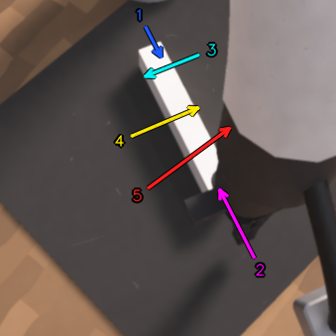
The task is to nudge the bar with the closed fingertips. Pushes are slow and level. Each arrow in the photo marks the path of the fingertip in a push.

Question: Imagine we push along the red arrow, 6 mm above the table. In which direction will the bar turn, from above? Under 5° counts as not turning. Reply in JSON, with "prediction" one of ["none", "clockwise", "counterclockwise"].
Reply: {"prediction": "counterclockwise"}
